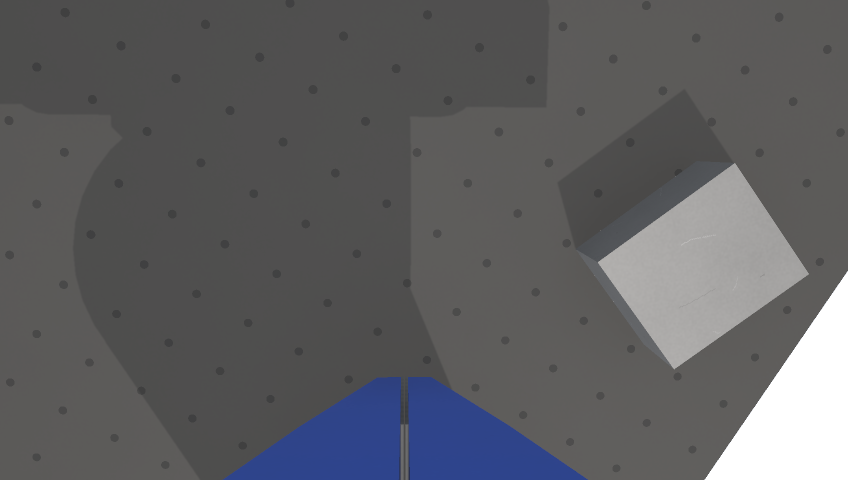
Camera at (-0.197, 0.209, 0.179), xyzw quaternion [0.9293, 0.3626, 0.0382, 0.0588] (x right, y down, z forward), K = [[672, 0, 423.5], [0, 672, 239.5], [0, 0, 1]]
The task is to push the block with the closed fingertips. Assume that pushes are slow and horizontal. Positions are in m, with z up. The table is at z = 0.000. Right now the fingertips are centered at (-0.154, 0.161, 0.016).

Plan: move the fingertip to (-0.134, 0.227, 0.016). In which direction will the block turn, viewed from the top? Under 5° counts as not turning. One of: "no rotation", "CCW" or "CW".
CW

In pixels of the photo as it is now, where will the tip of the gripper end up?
(641, 265)

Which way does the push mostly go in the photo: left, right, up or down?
right

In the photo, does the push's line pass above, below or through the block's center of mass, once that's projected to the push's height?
Above it
